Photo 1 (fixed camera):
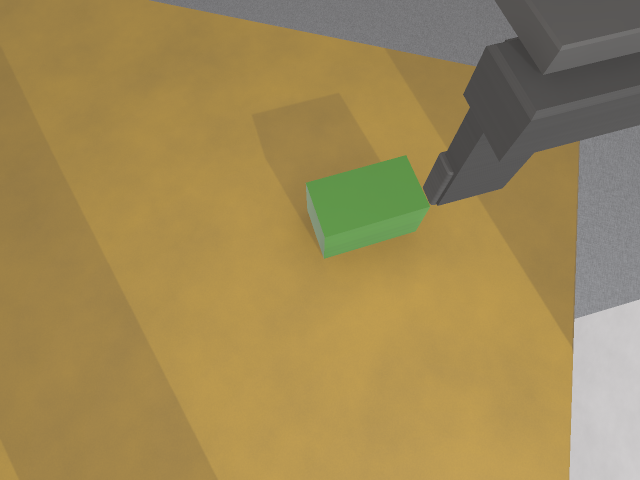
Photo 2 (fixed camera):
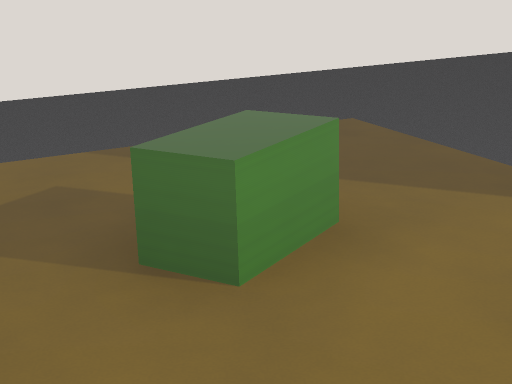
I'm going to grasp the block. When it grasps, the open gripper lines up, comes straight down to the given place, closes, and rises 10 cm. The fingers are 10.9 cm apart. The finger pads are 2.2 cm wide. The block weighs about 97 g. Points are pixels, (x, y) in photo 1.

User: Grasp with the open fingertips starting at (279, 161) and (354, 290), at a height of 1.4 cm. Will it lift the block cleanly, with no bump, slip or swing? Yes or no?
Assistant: Yes
